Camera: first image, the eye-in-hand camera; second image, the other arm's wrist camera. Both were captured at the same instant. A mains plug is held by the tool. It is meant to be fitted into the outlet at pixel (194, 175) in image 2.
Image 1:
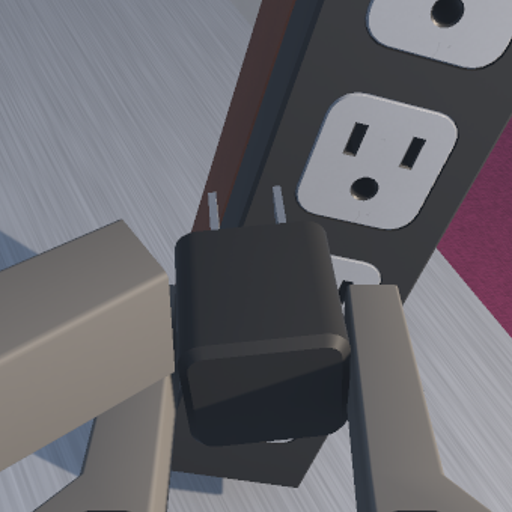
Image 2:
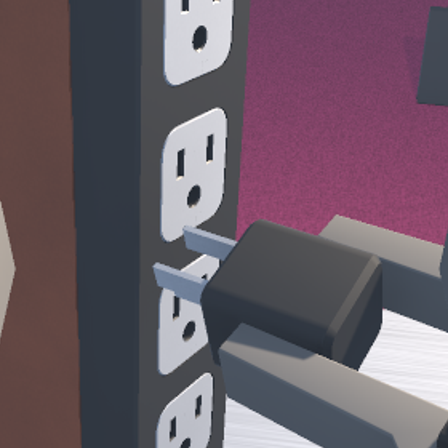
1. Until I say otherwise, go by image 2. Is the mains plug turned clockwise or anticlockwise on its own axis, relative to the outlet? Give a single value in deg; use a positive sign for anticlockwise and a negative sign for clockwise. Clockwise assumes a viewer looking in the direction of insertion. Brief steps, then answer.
Across its tip, its midline runs from x=157, y=291 to x=190, y=249
Matched to the outlet, that would run from x=157, y=282 to x=190, y=257
So it's rolled about 20° anticlockwise
Answer: +20

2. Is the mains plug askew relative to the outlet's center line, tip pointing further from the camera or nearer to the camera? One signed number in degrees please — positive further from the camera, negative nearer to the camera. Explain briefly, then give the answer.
If it were straight, the mains plug would be seen about 60° from end-on
It's seen about 63° from end-on
Its tail end leans 63 - 60 = 3° further from the camera, so its tip points nearer to the camera
Answer: -3

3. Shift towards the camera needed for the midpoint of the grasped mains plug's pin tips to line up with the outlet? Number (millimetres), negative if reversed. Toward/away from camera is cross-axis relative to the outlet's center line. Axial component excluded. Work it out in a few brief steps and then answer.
Image 2: tip at x=174, y=269, outlet at x=194, y=175
Image 1: tip at x=246, y=220, outlet at x=374, y=166
Let g be the gap along the axis, d the offset away from image 2's camera, and s the offset downward in image 2
s ≈ 23.1 mm
In image 2 it looks 2.0 mm out along the axis: 0.86 g + 0.51 d - 0.03 s = 2.0
In image 1 it looks -27.3 mm across the axis (right is positive): 0.43 d - 0.9 s = -27.3
Solving: g = 12.1 mm, d = -15.1 mm
Answer: -15.1

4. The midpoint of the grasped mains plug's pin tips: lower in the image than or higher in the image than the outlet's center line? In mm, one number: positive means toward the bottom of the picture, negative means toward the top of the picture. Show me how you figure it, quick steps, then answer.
Tip at x=174, y=269, outlet at x=194, y=175
Gap along the axis ≈ 12.0 mm
Pushed straight in, it lands at x=133, y=254
Its miss has a component of 94.7 px toward the bottom of the picture
Scale that way ≈ 4.1 px/mm
Offset = 94.7 / 4.1 = 23.1 mm
Answer: +23.1
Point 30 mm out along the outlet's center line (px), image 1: x=396, y=260
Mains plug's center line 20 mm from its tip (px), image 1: x=254, y=289
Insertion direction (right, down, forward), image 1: [-0.04, -0.71, 0.70]
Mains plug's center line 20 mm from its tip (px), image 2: x=249, y=296
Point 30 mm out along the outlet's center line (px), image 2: x=299, y=208
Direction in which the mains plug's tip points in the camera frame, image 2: [-0.86, -0.29, 0.42]
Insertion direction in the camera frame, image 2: [-0.84, -0.30, 0.46]
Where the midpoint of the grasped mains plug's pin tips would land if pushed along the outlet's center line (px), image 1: x=245, y=185
